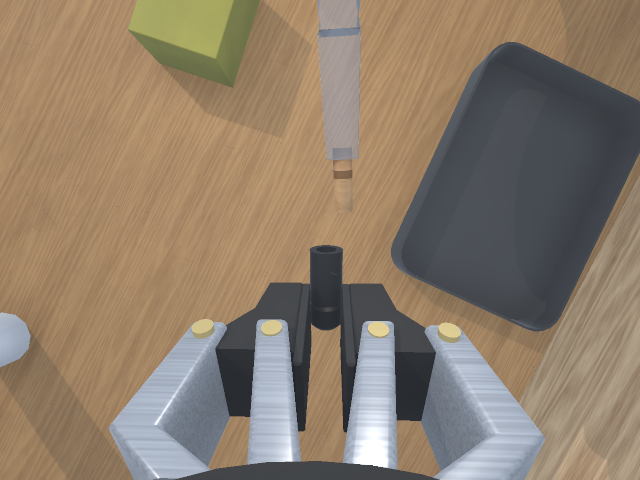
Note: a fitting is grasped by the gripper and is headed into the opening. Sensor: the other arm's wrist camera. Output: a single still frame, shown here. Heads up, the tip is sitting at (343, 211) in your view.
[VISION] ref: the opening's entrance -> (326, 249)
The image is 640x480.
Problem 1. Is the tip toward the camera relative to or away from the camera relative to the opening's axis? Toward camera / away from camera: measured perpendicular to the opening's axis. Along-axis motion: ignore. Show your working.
Tip at (343, 211), opening at (326, 249)
Gap along the axis ≈ 10.5 mm
Pushed straight in, it lands at (343, 245)
Its miss has a component of 3.7 px away from the camera
Scale that way ≈ 0.91 px/mm
Offset = 3.7 / 0.91 = 4.1 mm
So: Away
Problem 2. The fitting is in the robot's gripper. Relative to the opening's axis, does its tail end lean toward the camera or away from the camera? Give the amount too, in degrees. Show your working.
If it were straight, the fitting would be seen about 81° from end-on
It's seen about 76° from end-on
Its tail end leans 81 - 76 = 5° toward the camera, so its tip points away from the camera
So: Toward, 5°
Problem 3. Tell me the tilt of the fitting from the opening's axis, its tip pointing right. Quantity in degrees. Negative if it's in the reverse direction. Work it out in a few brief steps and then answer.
Tip at (343, 211)
50 mm back along its center line: (338, 8)
If it were straight, that would be at (347, 15)
The difference has a component of 9.4 px left
At about 4.07 px/mm, that's 9.4 / 4.07 = 2.3 mm
Its tail end leans asin(2.3 / 50) = 3° that way, so its tip points right
So: 3
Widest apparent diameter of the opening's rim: 21 px
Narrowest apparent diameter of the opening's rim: 6 px
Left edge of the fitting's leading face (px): (334, 211)
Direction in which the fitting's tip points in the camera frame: [0.05, 0.94, 0.33]
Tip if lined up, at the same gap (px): (326, 213)
